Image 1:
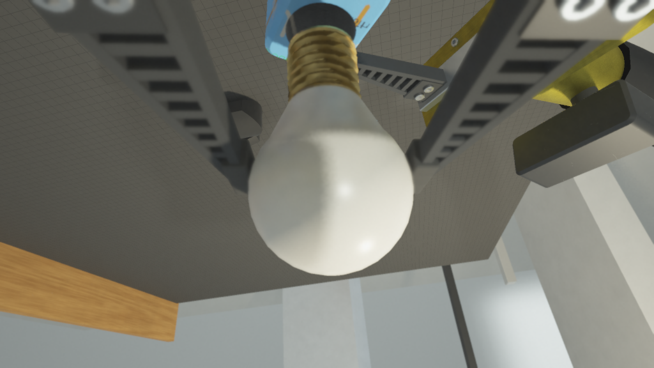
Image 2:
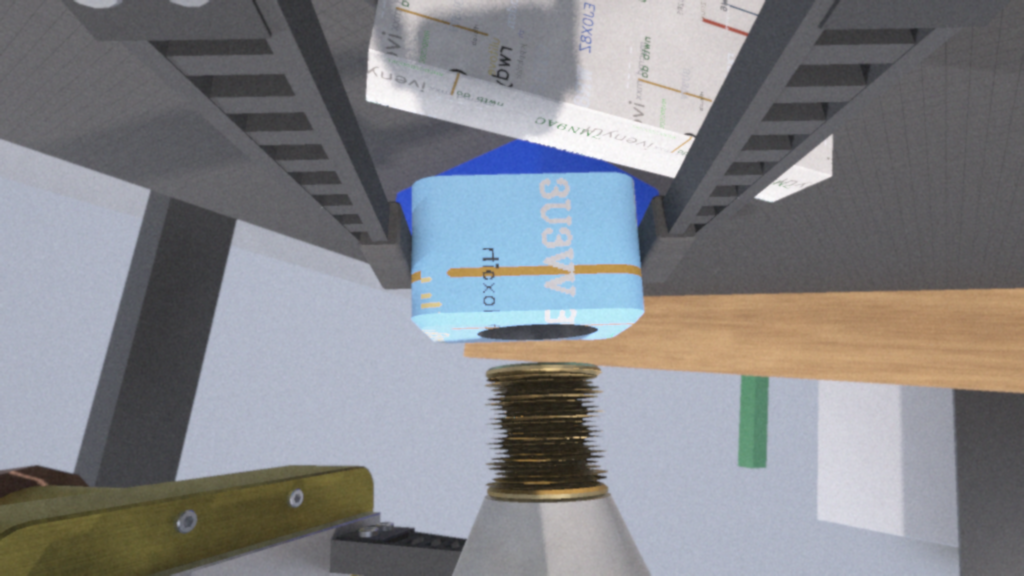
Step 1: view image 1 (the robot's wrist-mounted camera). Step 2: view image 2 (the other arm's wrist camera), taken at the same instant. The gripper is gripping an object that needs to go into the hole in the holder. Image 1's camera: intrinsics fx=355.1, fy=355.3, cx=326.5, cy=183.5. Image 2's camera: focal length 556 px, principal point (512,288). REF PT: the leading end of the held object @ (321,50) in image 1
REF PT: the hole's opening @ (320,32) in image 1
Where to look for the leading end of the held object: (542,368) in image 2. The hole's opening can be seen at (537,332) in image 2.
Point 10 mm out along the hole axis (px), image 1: (321,53)
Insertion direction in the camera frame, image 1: [-0.02, -0.92, 0.39]
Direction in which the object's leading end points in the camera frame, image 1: [-0.06, -0.92, 0.38]
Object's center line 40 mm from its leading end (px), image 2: (550,569)
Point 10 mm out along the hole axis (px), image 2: (539,378)
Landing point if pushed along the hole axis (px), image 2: (541,332)
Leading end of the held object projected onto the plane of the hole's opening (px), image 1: (320,34)
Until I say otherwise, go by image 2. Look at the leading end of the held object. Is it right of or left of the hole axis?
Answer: Right
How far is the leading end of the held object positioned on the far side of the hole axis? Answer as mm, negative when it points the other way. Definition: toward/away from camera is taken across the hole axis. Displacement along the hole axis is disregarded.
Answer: -0.3
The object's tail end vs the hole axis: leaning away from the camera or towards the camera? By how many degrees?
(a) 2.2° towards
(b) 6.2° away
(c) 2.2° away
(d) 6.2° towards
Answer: a
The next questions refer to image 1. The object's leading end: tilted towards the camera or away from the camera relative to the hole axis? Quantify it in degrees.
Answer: Towards, 0.6°
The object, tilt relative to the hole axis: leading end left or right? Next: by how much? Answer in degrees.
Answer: Left, 2.1°
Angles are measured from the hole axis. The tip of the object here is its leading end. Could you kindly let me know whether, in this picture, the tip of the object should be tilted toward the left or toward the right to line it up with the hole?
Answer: The tip should be tilted toward the right.
